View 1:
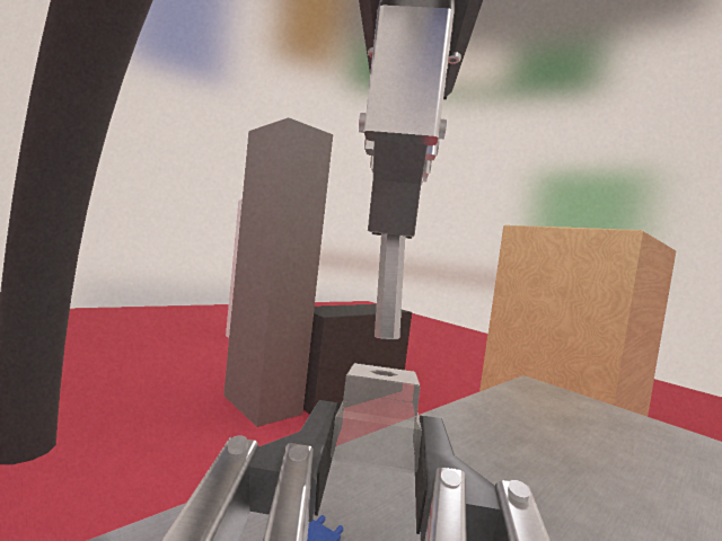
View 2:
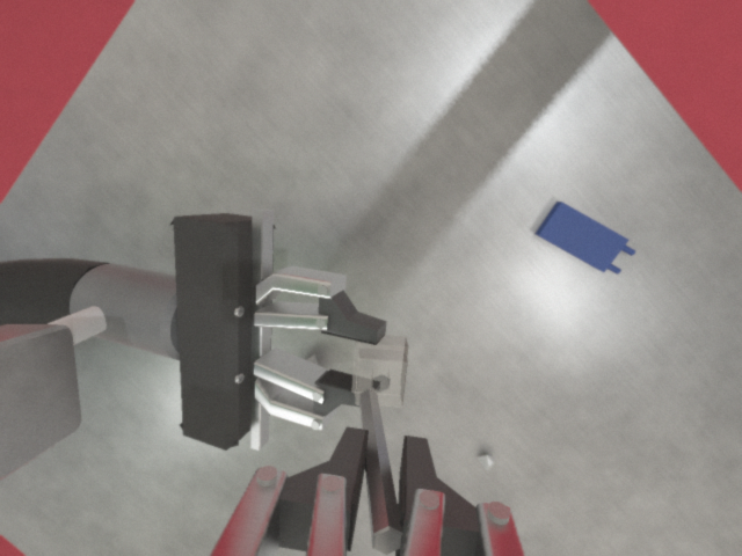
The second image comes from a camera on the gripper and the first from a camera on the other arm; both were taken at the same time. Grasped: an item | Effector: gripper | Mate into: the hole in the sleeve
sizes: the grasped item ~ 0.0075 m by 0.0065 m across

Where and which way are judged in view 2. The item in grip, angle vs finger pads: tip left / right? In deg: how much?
Left, 10.5°

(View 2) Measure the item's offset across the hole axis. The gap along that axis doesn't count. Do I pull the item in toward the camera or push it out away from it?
Push it out away from the camera, 1.0 mm.

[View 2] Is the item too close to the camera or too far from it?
Too close

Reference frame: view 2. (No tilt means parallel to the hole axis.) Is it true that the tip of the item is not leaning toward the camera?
Yes

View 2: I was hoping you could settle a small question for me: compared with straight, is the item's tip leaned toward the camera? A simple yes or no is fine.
No

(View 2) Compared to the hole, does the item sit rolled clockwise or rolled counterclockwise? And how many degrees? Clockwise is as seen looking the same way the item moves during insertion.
Counterclockwise, 1.4°

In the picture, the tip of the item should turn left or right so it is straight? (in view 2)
right

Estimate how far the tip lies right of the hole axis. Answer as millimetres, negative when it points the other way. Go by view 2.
-5.5

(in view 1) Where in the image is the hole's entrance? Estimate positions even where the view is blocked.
(383, 373)

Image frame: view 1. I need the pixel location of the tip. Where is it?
(386, 338)

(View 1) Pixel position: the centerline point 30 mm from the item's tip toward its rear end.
(393, 239)

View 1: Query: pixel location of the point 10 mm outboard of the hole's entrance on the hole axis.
(387, 340)

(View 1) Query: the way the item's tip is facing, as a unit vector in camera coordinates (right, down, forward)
[-0.07, 0.99, -0.13]

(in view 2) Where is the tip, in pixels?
(368, 397)

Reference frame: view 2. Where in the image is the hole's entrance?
(381, 383)

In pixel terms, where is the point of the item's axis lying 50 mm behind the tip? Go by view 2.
(382, 502)

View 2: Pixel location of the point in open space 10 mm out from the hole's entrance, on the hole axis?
(382, 397)

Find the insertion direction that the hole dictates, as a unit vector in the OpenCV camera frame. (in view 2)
[-0.03, -0.25, 0.97]

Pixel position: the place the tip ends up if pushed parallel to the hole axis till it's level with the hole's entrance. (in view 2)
(367, 382)

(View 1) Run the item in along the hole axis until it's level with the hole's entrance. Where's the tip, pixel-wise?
(382, 376)
